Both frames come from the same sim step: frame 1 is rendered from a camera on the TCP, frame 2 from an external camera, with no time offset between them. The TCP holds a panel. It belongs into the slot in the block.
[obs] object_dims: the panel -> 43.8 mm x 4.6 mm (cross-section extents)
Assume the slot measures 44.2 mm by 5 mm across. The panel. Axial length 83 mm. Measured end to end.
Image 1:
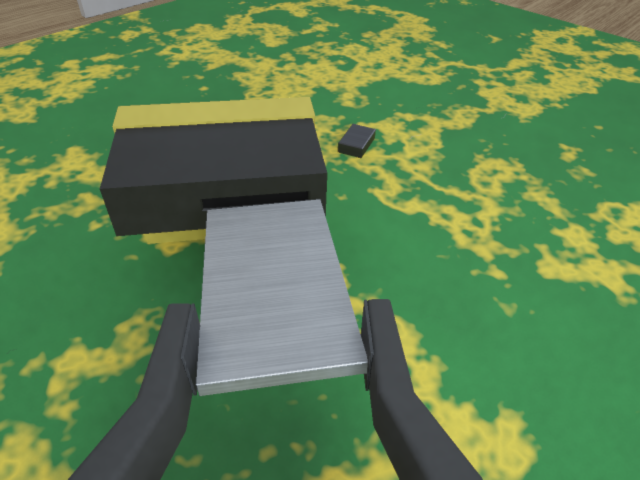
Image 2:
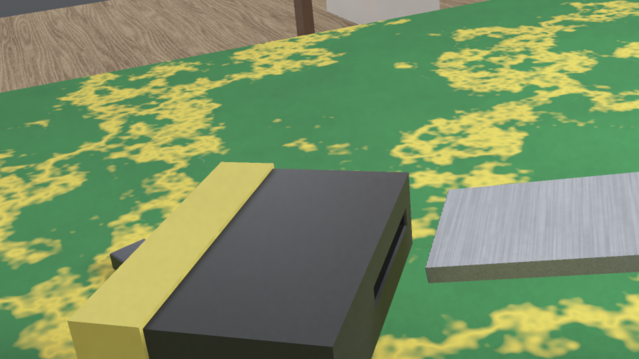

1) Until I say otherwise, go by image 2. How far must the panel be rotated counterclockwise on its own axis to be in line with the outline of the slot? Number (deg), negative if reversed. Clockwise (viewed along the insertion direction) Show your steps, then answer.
Across its leading end, its midline runs from [437, 225] to [440, 239]
Matched to the slot, that would run from [437, 225] to [440, 240]
So it's rolled about 1° counterclockwise
Final answer: -1

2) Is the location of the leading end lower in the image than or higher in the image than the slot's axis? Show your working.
Leading end at [439, 232], slot at [391, 253]
Gap along the axis ≈ 13.0 mm
Pushed straight in, it lands at [392, 230]
Its miss has a component of 23.6 px up in the image
Scale that way ≈ 3.56 px/mm
Offset = 23.6 / 3.56 = 6.6 mm
Final answer: higher

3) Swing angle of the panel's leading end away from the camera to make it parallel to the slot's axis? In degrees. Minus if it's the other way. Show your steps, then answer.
If it were straight, the panel would be seen about 82° from end-on
It's seen about 78° from end-on
Its rear end leans 82 - 78 = 4° toward the camera, so its leading end points away from the camera
Final answer: -4

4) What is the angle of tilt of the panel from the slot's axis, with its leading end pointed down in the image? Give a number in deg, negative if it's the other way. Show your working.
Leading end at [439, 232]
30 mm back along its center line: [550, 224]
If it were straight, that would be at [551, 238]
The difference has a component of 13.9 px up in the image
At about 3.77 px/mm, that's 13.9 / 3.77 = 3.7 mm
Its rear end leans asin(3.7 / 30) = 7° that way, so its leading end points down in the image
Final answer: +7
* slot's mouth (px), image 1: [256, 201]
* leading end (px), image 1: [265, 209]
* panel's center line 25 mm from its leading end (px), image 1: [269, 246]
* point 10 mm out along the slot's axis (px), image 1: [257, 216]
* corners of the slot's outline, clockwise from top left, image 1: [201, 200], [308, 192], [308, 201], [203, 209]
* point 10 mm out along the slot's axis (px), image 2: [427, 256]
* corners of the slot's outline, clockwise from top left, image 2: [405, 210], [406, 225], [375, 305], [374, 288]
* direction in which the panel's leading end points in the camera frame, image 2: [-0.94, 0.10, 0.34]
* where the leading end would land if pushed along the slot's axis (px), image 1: [262, 189]

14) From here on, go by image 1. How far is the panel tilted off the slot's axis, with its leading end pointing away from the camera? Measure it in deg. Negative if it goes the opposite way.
+8

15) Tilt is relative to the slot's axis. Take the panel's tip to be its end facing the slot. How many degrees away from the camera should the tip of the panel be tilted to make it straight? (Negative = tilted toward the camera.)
-8°
